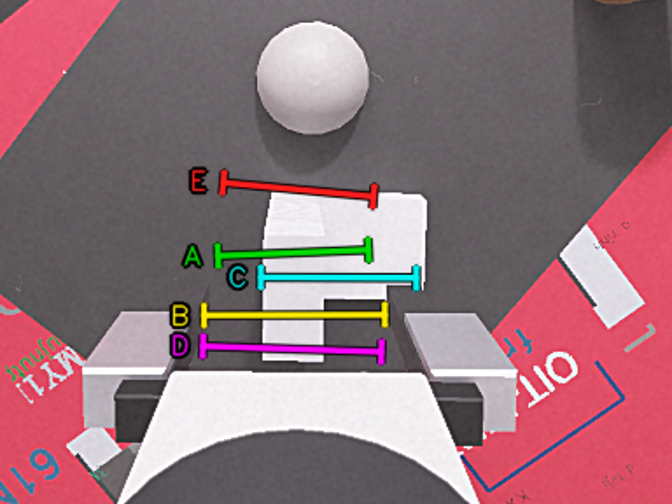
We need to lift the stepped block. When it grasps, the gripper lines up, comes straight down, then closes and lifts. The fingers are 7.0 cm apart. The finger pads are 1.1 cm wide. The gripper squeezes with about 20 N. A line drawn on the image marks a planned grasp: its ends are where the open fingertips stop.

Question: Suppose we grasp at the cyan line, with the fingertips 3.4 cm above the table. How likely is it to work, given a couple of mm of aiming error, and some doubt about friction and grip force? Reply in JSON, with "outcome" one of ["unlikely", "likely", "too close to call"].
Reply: {"outcome": "likely"}
